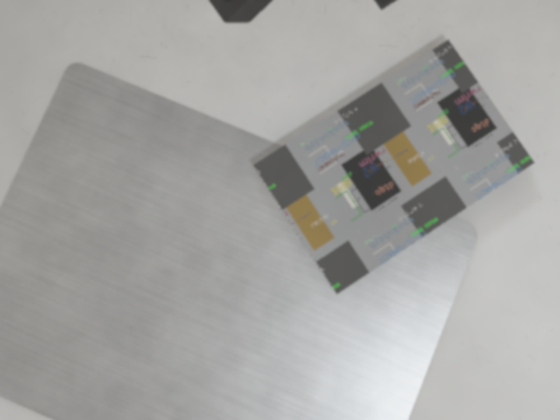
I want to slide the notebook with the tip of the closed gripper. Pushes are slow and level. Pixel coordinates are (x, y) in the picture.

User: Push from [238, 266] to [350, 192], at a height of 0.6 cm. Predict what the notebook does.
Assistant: It slides along with almost no turn.
